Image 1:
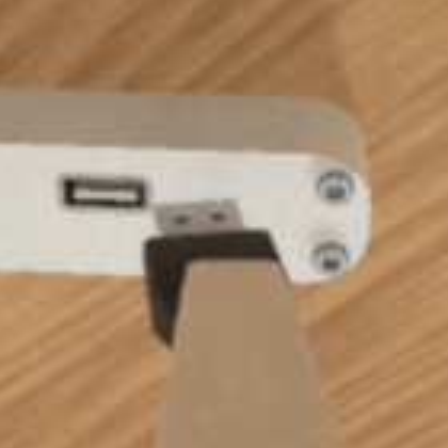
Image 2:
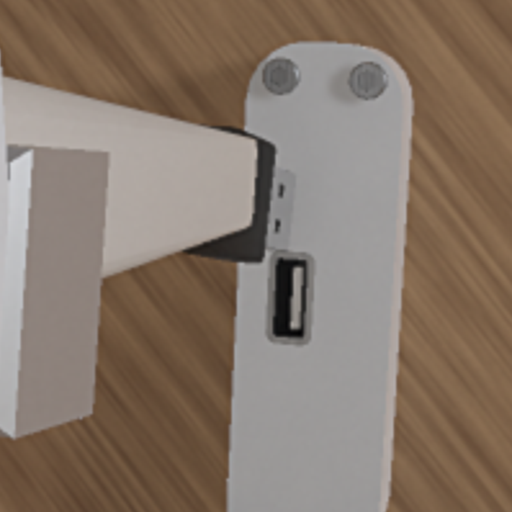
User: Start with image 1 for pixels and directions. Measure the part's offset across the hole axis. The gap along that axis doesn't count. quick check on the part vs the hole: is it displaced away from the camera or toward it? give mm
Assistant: toward the camera, 4 mm
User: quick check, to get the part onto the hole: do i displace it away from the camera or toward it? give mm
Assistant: away from the camera, 4 mm
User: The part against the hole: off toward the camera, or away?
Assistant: toward the camera
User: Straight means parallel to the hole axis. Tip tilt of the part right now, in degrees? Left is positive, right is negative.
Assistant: +10°
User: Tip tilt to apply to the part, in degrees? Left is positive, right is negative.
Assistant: -10°
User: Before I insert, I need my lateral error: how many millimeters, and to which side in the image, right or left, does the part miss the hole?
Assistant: 14 mm, right
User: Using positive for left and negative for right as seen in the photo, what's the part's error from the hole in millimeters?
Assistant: -14 mm
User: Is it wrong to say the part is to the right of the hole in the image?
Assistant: No
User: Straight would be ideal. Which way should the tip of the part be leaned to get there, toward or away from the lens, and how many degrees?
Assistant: Toward the lens, 13°
